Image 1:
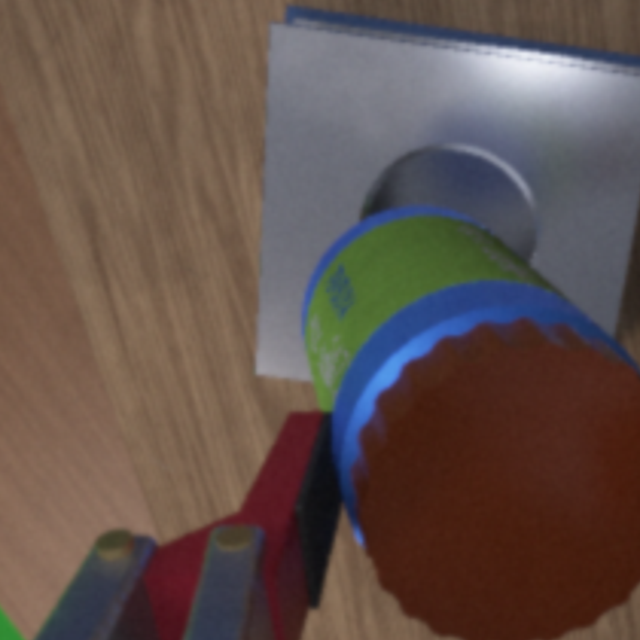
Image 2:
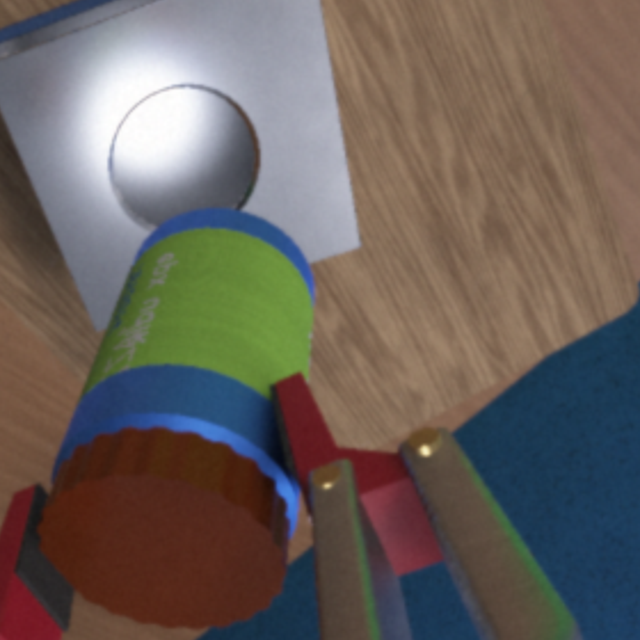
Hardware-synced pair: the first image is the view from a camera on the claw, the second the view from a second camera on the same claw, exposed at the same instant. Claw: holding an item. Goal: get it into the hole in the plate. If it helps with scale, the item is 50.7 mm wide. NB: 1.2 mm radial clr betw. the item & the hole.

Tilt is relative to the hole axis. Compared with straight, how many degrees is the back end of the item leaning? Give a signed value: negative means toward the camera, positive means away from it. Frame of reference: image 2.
+2°
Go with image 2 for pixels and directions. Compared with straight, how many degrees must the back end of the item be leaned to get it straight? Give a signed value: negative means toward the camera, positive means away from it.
-2°
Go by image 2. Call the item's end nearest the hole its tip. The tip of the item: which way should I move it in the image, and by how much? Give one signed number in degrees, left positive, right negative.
16°
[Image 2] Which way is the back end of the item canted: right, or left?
It's canted left.
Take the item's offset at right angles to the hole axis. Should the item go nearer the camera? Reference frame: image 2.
Yes
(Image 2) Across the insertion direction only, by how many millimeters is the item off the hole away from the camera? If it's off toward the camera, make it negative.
+3.1 mm
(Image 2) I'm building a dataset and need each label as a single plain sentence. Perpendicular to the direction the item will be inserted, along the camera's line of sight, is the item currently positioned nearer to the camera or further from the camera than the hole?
It is positioned further from the camera.
